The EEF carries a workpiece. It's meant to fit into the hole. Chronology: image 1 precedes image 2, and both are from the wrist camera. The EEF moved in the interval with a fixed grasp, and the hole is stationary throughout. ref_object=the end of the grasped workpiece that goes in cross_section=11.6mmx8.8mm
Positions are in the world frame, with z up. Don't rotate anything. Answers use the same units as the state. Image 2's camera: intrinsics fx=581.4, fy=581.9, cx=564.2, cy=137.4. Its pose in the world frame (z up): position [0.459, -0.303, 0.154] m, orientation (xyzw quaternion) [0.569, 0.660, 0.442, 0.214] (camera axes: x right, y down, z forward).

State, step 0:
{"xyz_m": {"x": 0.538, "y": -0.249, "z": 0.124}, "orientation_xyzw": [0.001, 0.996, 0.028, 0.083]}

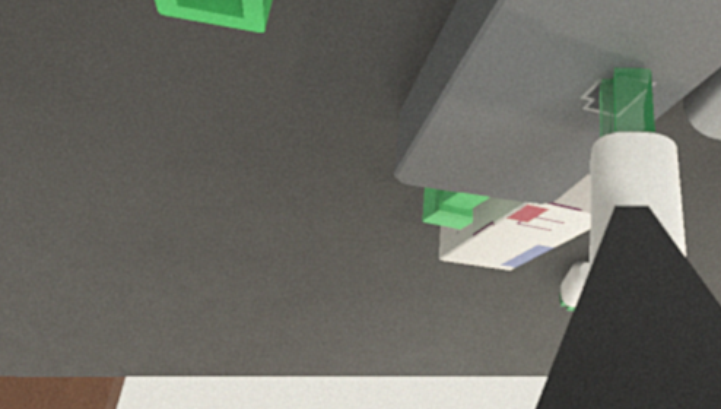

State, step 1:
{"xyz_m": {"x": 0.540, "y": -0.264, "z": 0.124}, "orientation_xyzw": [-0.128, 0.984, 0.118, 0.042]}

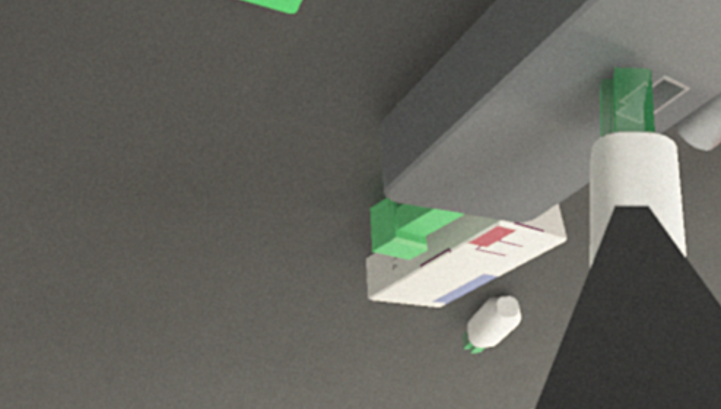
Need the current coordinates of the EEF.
{"x": 0.540, "y": -0.264, "z": 0.124}
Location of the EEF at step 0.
{"x": 0.538, "y": -0.249, "z": 0.124}
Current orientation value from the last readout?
[-0.128, 0.984, 0.118, 0.042]
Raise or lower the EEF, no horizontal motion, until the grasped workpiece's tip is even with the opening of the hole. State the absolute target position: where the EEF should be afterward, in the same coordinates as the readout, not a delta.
{"x": 0.540, "y": -0.264, "z": 0.123}
